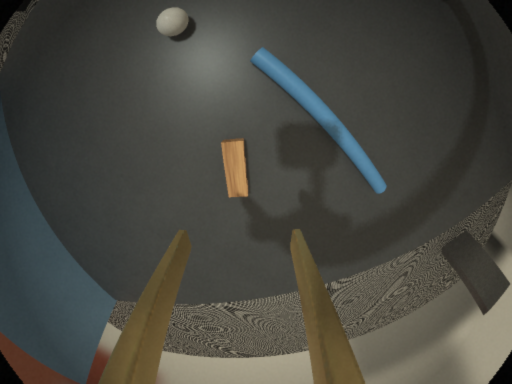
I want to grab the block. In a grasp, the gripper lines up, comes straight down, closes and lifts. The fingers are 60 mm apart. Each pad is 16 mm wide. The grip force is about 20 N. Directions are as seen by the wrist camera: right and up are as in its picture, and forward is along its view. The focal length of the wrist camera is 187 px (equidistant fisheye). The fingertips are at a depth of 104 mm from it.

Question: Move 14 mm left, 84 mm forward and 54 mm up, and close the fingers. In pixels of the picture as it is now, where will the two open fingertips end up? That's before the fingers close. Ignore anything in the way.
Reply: [204, 166] and [262, 164]

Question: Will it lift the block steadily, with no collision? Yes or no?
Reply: Yes
